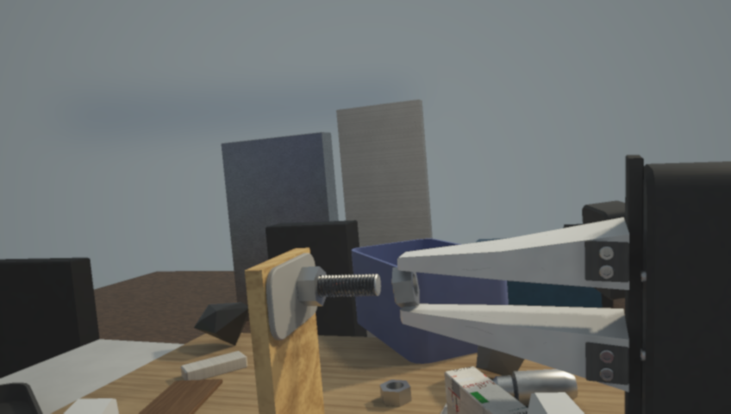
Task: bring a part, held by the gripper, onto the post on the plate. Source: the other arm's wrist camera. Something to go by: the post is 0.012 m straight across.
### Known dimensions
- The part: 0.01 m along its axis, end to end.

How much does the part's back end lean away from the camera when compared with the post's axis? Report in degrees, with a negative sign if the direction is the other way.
0.9
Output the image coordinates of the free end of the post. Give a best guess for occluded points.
[378, 284]
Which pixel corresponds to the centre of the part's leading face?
[396, 287]
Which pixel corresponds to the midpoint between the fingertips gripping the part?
[401, 287]
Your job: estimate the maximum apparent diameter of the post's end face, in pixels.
22
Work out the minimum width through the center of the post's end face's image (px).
5
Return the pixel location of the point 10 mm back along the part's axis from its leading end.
[414, 285]
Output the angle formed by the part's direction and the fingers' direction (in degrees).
12.8
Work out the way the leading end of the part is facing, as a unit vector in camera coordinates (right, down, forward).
[-0.96, 0.17, 0.23]
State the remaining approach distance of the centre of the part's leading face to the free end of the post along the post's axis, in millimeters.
9.6 mm
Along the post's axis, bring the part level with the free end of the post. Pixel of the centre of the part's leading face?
[378, 288]
